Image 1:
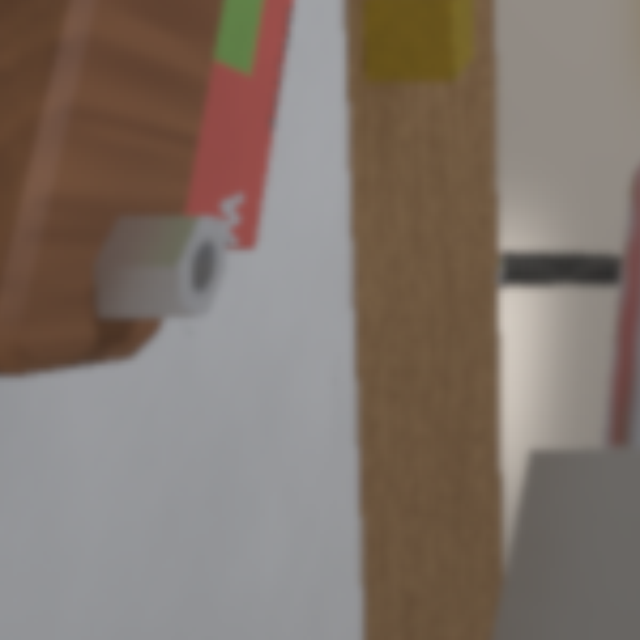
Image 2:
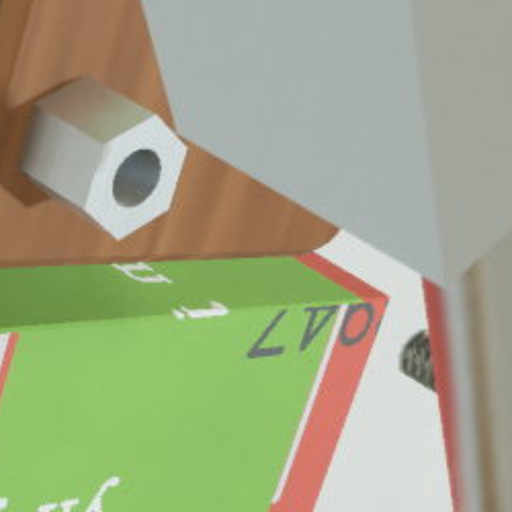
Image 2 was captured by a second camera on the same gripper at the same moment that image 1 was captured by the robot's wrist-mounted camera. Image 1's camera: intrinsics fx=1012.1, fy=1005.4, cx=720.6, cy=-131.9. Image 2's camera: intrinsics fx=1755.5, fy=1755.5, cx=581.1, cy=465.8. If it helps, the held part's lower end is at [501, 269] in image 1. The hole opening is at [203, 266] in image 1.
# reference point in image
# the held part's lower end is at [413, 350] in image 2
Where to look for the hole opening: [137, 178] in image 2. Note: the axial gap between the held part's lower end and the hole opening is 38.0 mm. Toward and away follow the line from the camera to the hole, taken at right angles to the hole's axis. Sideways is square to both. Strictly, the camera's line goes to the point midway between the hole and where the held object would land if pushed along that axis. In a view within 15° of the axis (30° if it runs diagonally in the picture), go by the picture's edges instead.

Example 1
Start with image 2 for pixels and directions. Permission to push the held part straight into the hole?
Yes. It's lined up and straight, so slide it straight in.
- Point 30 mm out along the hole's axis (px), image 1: [438, 265]
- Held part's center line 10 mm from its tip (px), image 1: [578, 269]
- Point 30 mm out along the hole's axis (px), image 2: [354, 309]
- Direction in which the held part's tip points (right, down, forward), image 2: [-0.79, -0.48, 0.38]
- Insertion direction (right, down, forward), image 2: [-0.79, -0.48, 0.38]
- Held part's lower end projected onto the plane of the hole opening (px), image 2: [132, 180]
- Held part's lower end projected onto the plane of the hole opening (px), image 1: [203, 270]
